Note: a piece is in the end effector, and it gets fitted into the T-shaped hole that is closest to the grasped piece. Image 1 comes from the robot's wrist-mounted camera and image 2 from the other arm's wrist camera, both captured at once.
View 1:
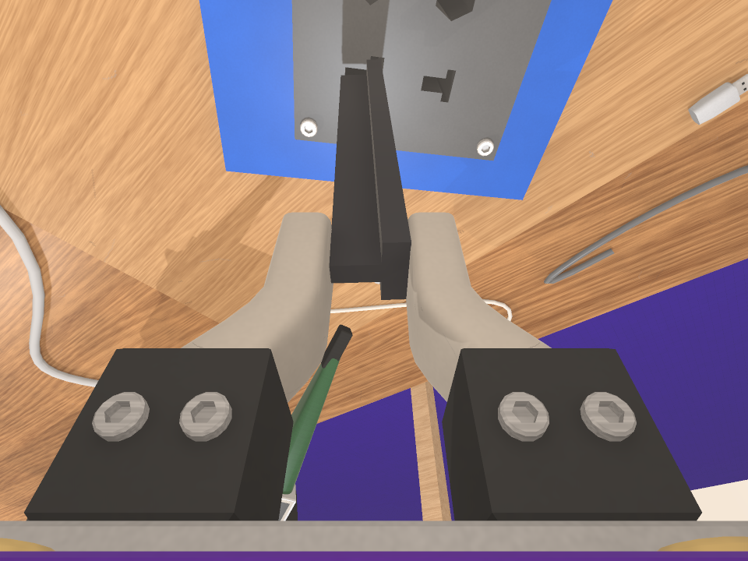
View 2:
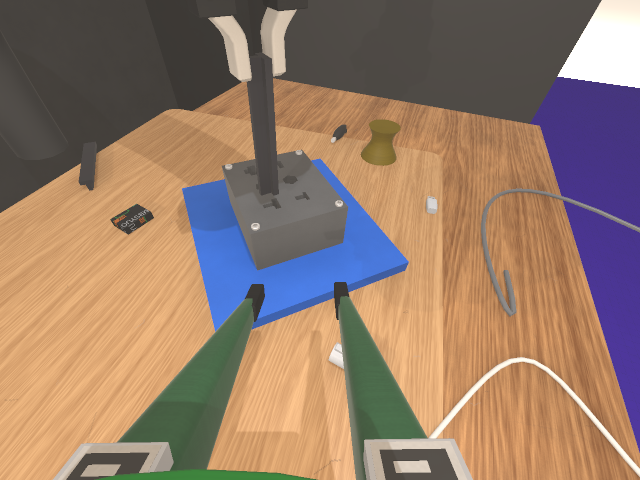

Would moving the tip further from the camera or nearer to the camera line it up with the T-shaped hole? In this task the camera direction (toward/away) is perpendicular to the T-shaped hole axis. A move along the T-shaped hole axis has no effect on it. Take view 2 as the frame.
nearer
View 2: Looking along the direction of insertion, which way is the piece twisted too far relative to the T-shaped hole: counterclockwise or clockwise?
counterclockwise
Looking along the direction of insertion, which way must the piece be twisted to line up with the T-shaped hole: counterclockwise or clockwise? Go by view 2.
clockwise
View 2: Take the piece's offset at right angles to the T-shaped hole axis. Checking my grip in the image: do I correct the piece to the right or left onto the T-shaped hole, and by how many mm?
Right, 1.5 mm
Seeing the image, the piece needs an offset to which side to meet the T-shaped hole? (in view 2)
The right
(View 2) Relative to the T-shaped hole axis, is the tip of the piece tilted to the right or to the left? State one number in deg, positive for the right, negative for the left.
-1.2
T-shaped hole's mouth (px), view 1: (363, 75)
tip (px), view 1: (360, 81)
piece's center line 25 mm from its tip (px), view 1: (362, 112)
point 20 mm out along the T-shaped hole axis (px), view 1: (363, 97)
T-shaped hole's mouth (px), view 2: (271, 204)
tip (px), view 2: (267, 192)
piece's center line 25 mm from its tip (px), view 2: (265, 163)
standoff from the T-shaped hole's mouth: 11.5 mm
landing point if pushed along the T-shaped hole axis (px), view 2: (269, 203)
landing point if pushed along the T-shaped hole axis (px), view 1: (361, 69)
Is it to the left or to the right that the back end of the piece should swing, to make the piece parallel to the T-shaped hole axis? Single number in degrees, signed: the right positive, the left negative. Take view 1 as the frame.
-1.3
